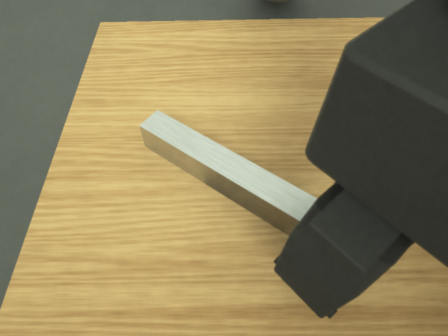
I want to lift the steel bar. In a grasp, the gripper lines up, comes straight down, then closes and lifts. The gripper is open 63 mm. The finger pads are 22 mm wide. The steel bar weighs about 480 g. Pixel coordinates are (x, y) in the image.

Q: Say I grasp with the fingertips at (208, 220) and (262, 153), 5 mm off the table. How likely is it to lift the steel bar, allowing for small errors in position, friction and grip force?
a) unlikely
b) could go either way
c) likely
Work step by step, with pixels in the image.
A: Way in: clear.
The fingers overlap it by 17 mm from their tips.
Width at the pads: 17 mm
Once gripped, the pads press on it head-on.
Weight: about 480 g
Center of mass: (238, 179), 0 mm horizontally from the middle of where it's gripped
The pads can hold that.
Answer: c
